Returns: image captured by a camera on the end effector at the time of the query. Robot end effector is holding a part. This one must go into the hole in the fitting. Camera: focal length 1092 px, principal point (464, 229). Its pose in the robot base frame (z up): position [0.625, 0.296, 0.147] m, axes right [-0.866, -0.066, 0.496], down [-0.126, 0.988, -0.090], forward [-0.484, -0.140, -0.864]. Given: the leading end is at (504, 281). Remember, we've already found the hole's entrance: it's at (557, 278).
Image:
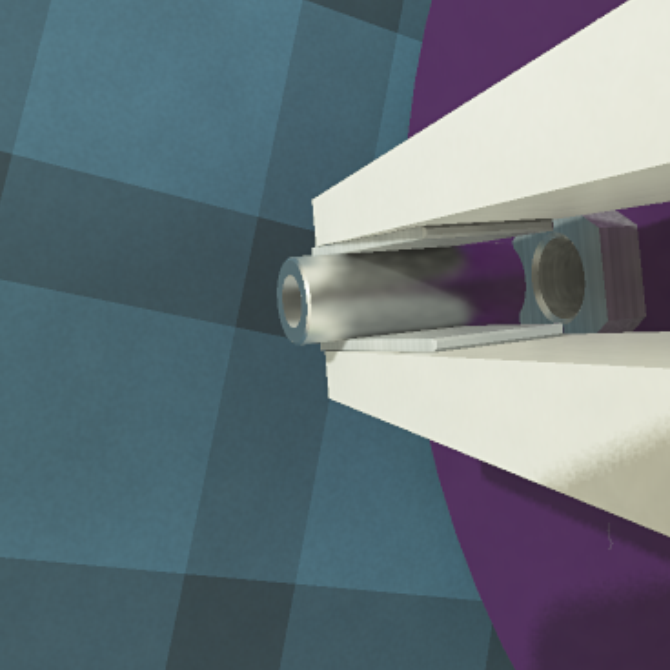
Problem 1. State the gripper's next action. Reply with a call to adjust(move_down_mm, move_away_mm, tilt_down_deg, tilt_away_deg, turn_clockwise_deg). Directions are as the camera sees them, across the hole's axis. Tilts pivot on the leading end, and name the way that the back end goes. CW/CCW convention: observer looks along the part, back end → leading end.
adjust(0.2, 0.2, 0, 0, 0)
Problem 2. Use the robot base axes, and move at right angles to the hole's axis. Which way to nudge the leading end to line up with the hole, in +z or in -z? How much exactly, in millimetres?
-z, 0.2 mm
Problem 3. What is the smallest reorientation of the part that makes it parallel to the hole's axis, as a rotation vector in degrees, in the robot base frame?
[0, 0, 0]
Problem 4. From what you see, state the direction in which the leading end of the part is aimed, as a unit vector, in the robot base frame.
[-0.98, -0.18, 0.00]
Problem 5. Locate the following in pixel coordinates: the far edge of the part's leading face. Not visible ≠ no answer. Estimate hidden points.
(484, 283)
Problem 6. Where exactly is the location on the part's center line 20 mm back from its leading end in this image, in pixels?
(328, 298)
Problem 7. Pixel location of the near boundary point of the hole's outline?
(581, 276)
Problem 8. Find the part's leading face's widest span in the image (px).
79 px
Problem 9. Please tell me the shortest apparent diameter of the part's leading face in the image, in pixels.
41 px
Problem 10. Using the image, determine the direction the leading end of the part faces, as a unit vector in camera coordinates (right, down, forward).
[0.87, -0.05, 0.50]
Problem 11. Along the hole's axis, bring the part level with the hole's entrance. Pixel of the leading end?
(558, 276)
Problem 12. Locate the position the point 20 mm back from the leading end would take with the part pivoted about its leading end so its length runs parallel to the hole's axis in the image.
(328, 297)
